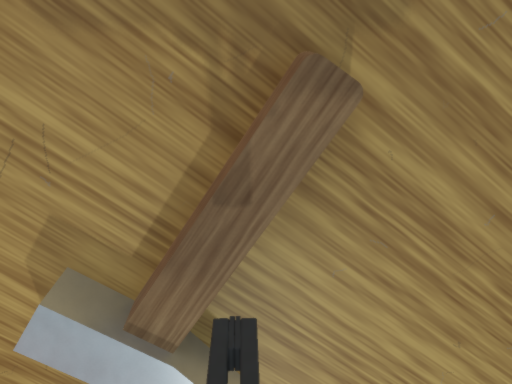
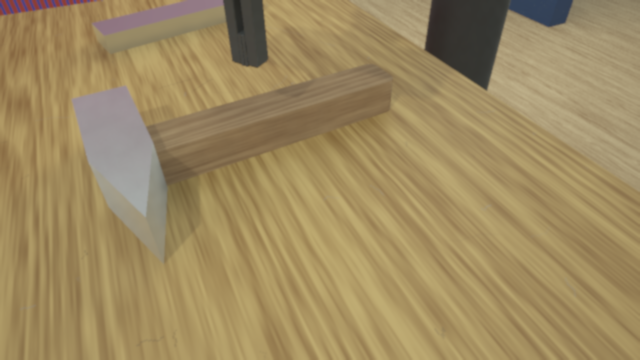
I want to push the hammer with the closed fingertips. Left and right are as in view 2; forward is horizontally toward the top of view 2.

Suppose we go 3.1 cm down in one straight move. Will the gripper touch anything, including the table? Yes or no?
No
